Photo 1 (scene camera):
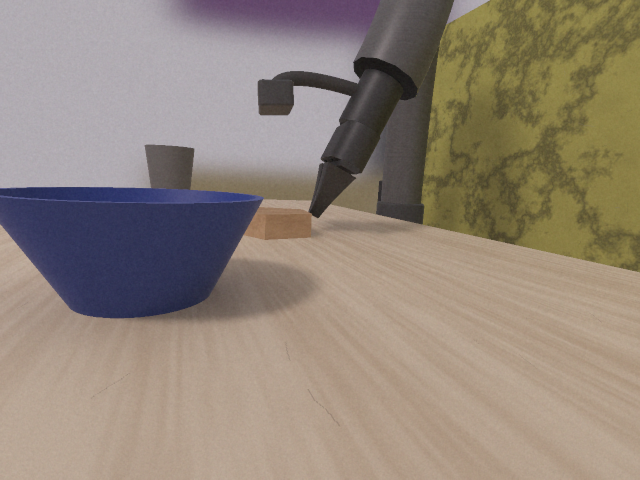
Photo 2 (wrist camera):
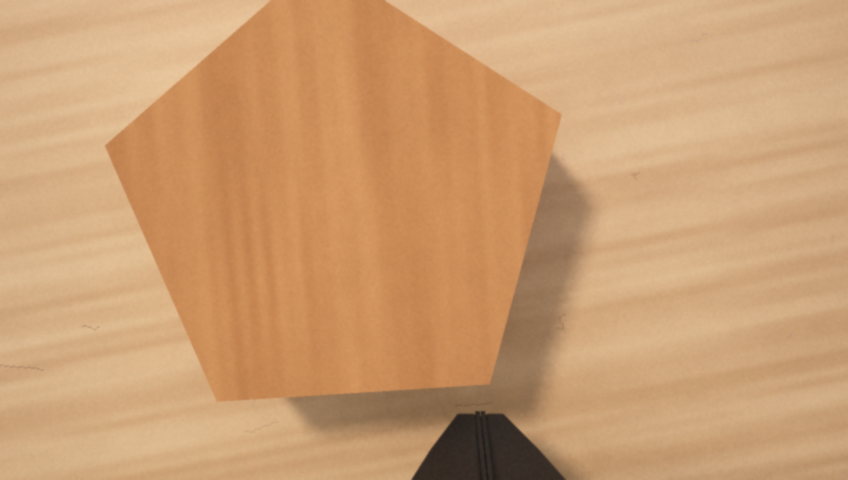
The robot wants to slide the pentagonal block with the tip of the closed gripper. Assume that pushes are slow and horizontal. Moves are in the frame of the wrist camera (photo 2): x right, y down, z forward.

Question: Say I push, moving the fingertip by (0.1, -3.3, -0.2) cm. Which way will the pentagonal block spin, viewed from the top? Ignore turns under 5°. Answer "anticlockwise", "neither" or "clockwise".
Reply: anticlockwise

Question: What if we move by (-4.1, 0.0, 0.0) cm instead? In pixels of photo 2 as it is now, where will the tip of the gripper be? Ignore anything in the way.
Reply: (263, 433)
